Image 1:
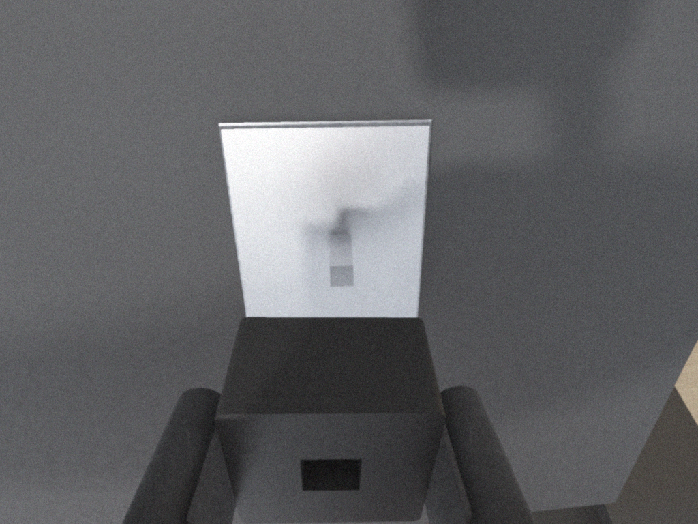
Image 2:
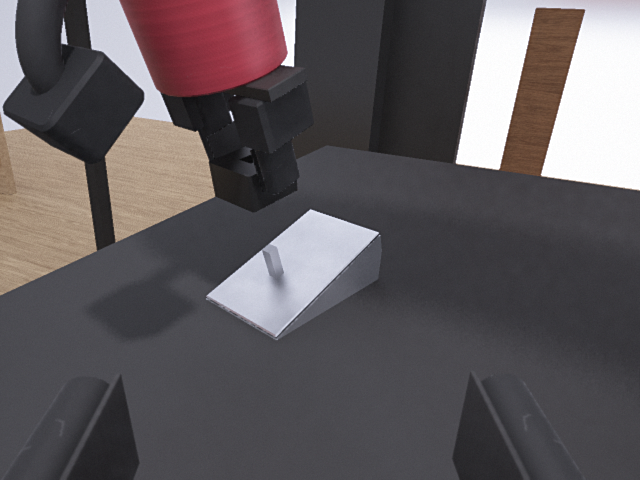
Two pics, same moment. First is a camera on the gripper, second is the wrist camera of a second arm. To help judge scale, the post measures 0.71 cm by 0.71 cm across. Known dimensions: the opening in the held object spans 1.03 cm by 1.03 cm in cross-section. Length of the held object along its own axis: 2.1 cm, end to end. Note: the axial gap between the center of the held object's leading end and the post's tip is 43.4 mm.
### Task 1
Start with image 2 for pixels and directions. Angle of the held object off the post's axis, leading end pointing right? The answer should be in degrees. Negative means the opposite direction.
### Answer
-7
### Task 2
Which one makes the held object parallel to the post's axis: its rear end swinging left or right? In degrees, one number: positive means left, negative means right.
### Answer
7
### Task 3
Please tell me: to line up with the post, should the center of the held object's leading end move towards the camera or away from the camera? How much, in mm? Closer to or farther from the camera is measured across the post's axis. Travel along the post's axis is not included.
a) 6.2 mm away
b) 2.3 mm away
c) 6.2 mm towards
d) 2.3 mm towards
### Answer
b
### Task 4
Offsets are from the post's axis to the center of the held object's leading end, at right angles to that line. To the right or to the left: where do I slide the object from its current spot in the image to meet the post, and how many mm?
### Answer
To the left, 1.8 mm
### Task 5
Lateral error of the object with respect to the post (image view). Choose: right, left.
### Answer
Right
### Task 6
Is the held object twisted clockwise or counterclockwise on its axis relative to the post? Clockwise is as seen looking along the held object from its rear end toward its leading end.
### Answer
Clockwise
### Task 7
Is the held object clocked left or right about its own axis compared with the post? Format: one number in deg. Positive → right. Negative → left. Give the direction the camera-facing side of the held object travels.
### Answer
-2
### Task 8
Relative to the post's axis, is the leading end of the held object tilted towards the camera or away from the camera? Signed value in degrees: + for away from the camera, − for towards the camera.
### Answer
-4
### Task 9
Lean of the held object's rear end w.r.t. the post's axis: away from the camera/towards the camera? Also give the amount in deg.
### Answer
Away, 4°
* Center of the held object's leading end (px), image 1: (332, 376)
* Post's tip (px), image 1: (341, 276)
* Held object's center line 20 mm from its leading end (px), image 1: (331, 467)
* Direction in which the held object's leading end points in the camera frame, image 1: [-0.02, -0.59, 0.81]
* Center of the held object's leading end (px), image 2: (256, 193)
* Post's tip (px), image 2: (269, 248)
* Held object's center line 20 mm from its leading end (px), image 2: (252, 160)
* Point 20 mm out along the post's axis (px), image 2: (262, 223)
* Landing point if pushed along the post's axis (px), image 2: (272, 249)
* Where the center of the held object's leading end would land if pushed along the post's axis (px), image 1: (332, 276)
